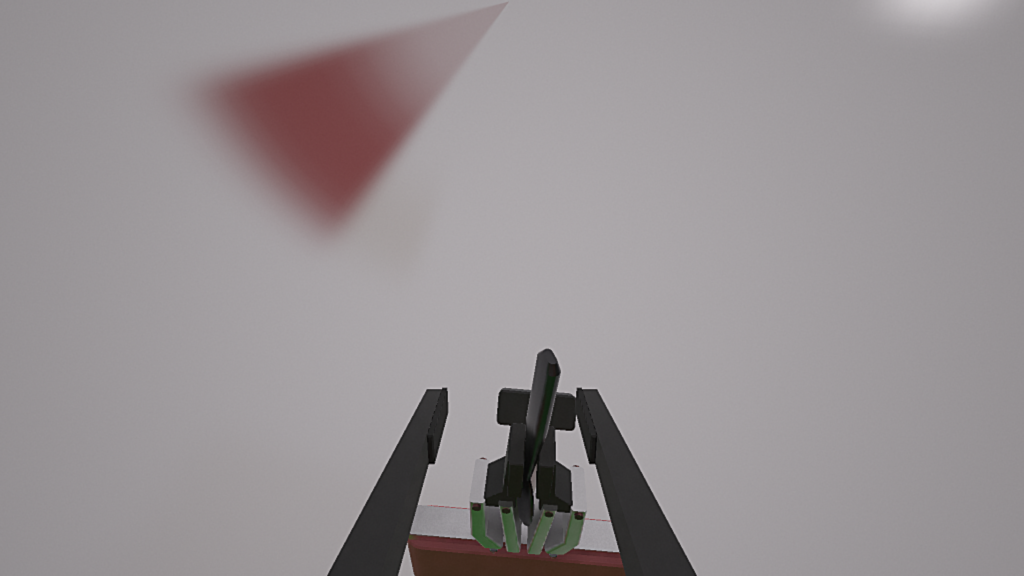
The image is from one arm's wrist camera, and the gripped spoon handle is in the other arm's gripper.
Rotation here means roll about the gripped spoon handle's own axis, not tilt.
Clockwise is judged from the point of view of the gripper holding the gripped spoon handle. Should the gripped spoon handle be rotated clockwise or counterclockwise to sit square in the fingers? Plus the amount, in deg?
counterclockwise, 23 degrees
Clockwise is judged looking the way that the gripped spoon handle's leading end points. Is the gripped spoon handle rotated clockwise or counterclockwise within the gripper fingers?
clockwise
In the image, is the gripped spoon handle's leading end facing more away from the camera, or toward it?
toward
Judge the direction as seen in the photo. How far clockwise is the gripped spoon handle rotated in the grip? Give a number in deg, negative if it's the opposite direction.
-23
